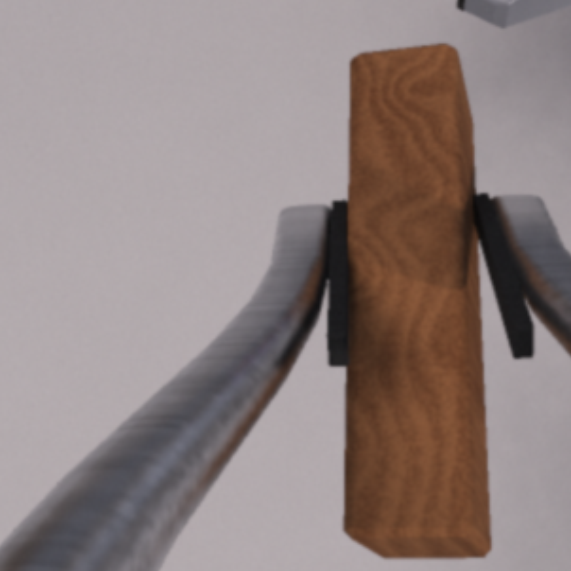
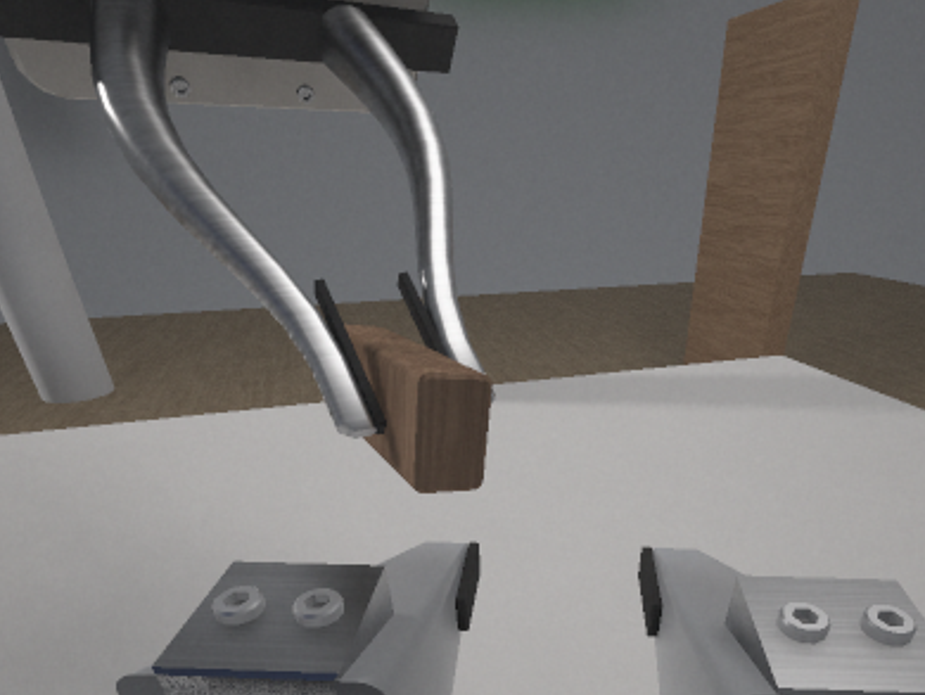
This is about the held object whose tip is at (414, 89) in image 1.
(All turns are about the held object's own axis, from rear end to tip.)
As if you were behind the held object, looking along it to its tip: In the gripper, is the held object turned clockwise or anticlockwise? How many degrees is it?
10 degrees anticlockwise
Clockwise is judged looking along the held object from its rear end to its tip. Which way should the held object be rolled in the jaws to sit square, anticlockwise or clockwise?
clockwise
